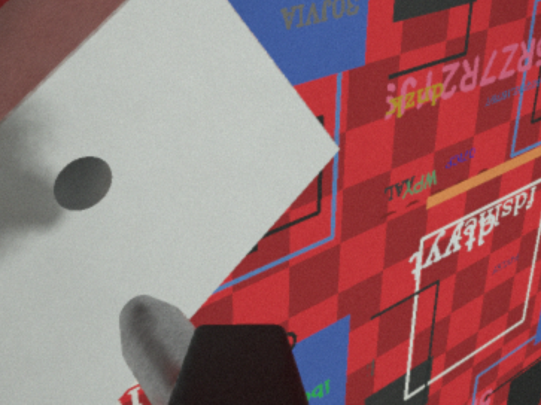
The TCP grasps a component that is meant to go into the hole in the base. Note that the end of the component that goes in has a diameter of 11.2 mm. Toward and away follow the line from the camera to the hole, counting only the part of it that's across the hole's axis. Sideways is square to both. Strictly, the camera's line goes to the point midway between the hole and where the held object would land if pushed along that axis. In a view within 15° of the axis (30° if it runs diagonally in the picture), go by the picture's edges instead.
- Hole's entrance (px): [83, 183]
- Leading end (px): [138, 314]
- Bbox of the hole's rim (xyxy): [53, 156, 112, 210]
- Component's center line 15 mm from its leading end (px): [177, 368]
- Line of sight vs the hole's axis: 35°
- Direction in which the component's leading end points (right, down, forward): [-0.52, -0.18, 0.83]

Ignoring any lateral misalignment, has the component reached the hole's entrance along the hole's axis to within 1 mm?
No
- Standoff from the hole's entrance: 24.3 mm
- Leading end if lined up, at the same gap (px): [133, 254]
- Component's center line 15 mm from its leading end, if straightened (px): [178, 378]
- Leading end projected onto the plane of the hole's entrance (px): [89, 236]

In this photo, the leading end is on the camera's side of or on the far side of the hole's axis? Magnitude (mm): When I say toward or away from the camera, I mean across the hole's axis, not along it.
Far side, 11.4 mm

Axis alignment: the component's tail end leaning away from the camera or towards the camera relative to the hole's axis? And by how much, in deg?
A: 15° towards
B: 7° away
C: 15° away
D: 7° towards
D

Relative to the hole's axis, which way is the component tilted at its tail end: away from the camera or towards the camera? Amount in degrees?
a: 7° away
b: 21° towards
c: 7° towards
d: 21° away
c
